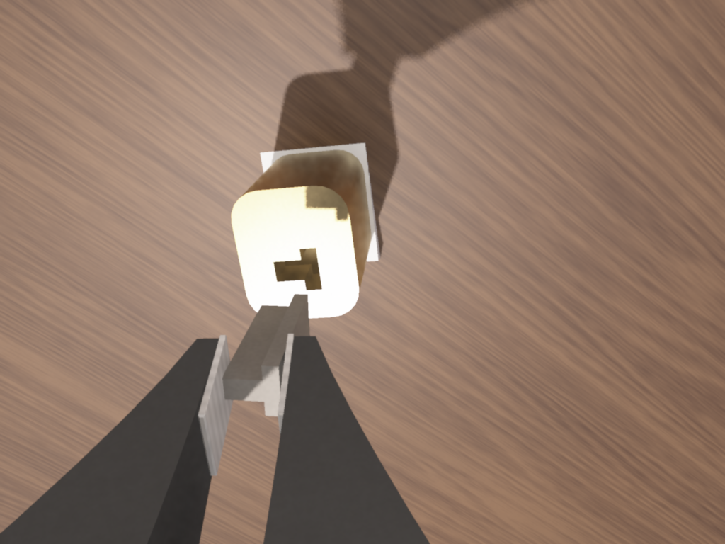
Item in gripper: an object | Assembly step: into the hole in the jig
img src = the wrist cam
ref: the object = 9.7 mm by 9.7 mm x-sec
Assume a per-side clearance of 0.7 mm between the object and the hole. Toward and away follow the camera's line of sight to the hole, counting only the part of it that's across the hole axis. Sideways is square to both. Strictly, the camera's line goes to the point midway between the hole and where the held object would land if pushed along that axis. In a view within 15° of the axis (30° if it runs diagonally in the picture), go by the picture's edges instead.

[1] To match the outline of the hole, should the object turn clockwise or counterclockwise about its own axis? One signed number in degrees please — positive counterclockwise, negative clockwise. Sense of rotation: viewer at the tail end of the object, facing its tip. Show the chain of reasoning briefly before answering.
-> Across its tip, its midline runs from (262, 313) to (309, 315)
Matched to the hole, that would run from (262, 316) to (308, 313)
So it's rolled about 6° clockwise
So: 6

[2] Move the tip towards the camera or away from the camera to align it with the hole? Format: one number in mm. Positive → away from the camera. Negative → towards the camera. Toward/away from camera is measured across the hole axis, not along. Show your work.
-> Tip at (285, 314), hole at (297, 270)
Gap along the axis ≈ 25.4 mm
Pushed straight in, it lands at (307, 266)
Its miss has a component of 8.3 px towards the camera
Scale that way ≈ 3.75 px/mm
Offset = 8.3 / 3.75 = 2.2 mm
So: 2.2

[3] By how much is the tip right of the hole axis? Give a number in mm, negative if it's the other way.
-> 1.8
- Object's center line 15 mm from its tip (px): (268, 352)
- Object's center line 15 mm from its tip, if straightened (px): (268, 352)
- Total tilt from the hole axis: 0°
